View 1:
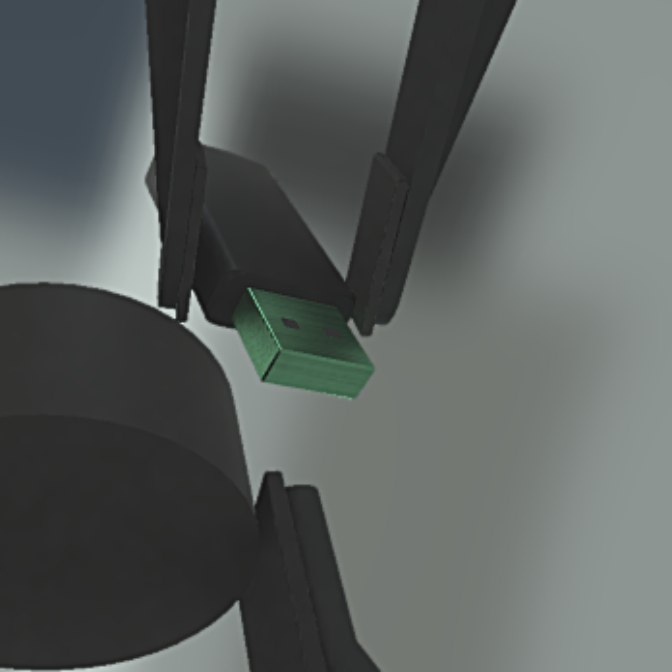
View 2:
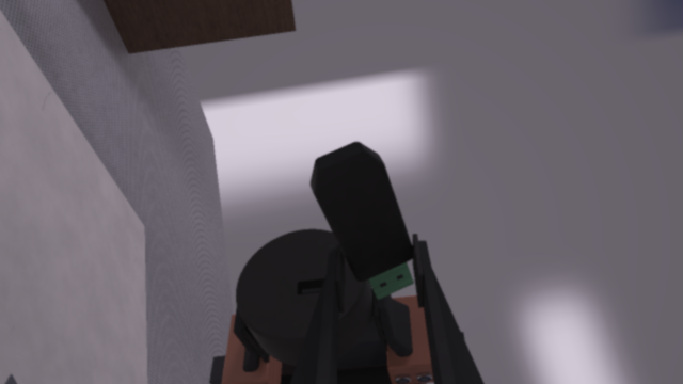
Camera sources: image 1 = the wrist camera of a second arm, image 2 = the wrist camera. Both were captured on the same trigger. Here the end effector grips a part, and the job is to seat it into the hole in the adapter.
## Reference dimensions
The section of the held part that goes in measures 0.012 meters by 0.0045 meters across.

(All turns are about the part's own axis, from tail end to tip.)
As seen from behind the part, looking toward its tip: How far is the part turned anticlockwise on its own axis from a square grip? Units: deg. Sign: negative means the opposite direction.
17
